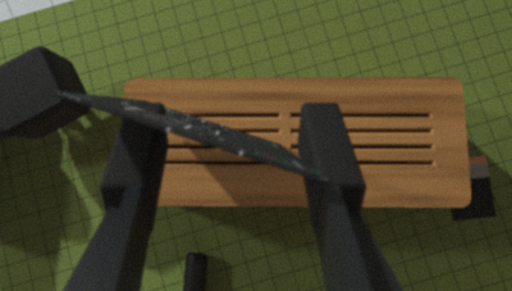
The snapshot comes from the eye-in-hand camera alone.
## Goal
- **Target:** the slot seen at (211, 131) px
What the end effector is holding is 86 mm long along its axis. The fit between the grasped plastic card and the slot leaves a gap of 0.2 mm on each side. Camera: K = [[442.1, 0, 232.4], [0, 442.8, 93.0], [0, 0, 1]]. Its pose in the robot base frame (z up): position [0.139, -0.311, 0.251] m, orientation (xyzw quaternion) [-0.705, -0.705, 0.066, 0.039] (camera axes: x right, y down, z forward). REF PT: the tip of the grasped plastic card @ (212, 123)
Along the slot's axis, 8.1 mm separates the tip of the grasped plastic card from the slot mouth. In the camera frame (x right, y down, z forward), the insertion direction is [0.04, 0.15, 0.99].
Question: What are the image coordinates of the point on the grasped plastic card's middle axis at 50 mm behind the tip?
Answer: (203, 128)

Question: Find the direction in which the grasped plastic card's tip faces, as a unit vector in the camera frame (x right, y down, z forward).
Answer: [0.00, 0.04, 1.00]

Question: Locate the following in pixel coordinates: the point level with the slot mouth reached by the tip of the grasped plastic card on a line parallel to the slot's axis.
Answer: (213, 124)

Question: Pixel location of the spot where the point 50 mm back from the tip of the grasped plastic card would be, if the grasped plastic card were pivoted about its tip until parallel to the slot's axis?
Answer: (196, 107)

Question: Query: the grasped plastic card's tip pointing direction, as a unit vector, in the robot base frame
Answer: [-0.11, -0.04, -0.99]

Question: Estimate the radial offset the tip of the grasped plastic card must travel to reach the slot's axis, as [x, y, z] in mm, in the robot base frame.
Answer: [2.6, -1.1, 0.0]

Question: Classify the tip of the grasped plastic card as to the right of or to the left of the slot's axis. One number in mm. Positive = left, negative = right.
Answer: -1.1

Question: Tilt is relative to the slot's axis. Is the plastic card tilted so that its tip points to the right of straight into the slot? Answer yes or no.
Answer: no

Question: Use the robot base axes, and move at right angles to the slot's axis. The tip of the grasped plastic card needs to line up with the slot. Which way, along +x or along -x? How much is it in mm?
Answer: +x, 2.6 mm

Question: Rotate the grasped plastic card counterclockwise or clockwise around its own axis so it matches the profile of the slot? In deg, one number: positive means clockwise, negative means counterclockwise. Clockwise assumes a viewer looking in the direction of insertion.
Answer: -18

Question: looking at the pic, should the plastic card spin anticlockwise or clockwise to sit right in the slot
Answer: anticlockwise

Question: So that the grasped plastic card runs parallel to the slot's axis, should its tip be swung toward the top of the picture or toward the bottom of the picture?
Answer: down

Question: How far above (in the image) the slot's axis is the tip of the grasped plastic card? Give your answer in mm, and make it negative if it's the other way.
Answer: 2.6

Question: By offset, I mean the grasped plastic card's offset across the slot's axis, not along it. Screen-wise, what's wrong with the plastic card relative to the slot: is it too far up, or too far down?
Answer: It's too far up on the screen.

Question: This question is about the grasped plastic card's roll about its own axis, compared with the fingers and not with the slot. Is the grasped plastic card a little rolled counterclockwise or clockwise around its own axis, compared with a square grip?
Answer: clockwise

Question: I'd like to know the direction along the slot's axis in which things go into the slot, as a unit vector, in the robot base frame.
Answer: [0.00, 0.00, -1.00]

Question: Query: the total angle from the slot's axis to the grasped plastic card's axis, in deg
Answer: 7°
